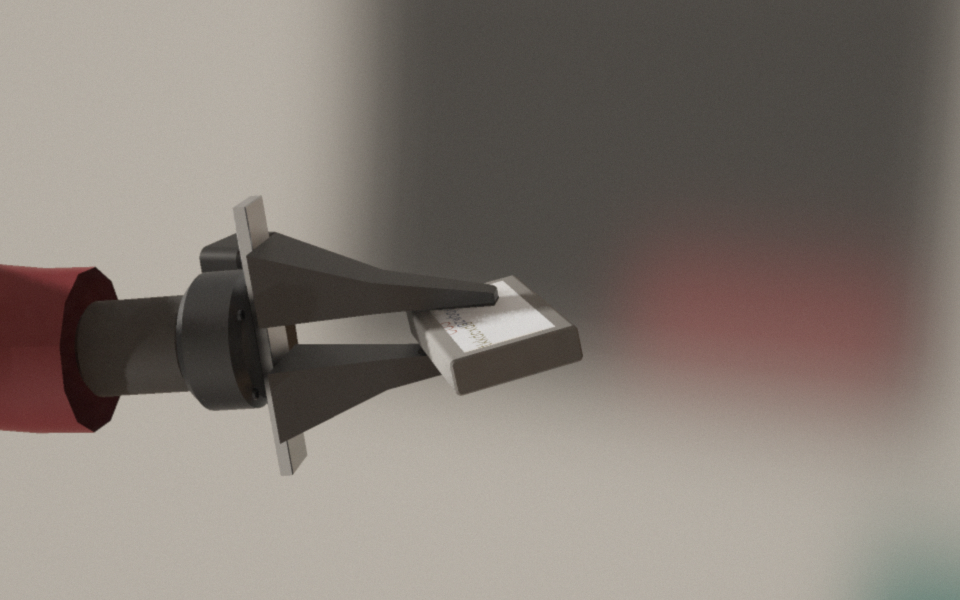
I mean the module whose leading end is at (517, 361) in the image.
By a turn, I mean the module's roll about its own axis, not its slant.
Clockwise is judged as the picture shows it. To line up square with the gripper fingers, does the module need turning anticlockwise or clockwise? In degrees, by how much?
clockwise, 5 degrees

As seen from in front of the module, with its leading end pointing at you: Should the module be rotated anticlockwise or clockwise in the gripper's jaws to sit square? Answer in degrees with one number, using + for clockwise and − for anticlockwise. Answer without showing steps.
5
